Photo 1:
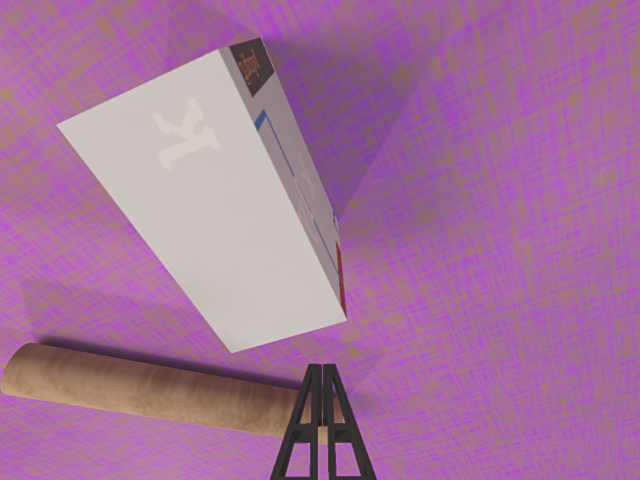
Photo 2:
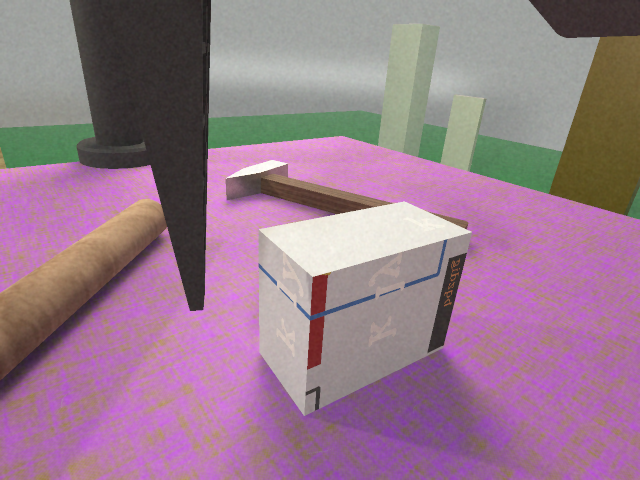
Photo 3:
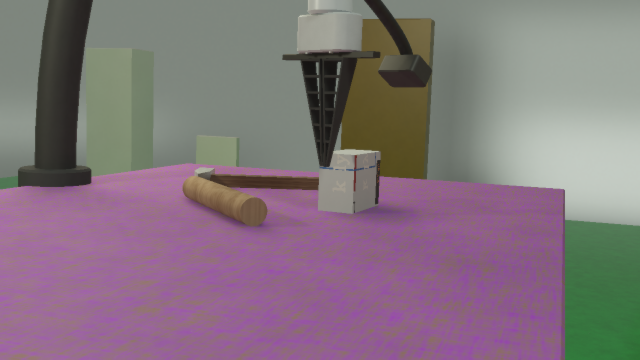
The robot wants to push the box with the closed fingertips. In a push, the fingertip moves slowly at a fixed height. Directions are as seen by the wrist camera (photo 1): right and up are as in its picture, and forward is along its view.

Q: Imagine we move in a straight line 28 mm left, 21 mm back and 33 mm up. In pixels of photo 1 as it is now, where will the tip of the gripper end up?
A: (237, 289)

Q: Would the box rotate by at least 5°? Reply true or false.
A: true
